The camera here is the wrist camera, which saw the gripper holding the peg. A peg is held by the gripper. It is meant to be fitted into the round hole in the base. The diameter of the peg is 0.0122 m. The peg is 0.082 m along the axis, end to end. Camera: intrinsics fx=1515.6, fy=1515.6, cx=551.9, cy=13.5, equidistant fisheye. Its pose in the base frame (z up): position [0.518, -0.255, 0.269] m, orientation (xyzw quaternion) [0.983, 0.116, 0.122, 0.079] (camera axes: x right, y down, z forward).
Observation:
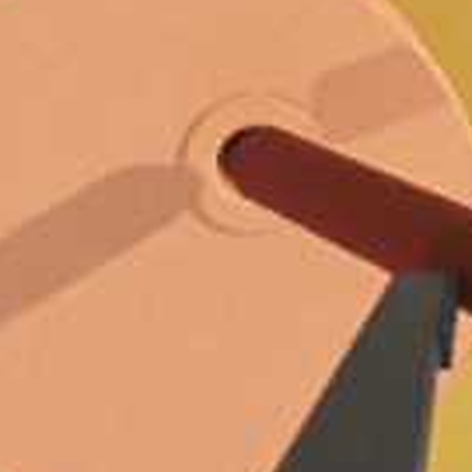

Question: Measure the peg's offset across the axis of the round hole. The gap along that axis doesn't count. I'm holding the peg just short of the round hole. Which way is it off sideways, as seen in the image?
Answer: Right.
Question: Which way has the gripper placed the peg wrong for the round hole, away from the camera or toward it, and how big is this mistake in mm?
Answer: Toward the camera, 4 mm.
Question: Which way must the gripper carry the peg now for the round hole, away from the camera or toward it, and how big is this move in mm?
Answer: Away from the camera, 4 mm.
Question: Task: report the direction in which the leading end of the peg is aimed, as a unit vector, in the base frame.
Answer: [-0.38, -0.13, -0.92]
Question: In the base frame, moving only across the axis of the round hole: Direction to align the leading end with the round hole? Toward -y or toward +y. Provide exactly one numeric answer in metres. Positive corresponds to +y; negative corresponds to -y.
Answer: -0.004
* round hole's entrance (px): (255, 166)
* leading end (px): (266, 164)
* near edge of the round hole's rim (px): (250, 128)
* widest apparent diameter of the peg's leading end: 79 px
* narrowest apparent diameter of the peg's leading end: 69 px
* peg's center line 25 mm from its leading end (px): (343, 201)
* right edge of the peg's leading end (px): (300, 155)
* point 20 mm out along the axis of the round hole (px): (260, 203)
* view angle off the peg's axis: 29°
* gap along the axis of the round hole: 0.012 m
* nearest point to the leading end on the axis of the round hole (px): (258, 187)
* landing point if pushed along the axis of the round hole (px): (263, 144)
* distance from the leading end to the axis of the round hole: 0.004 m
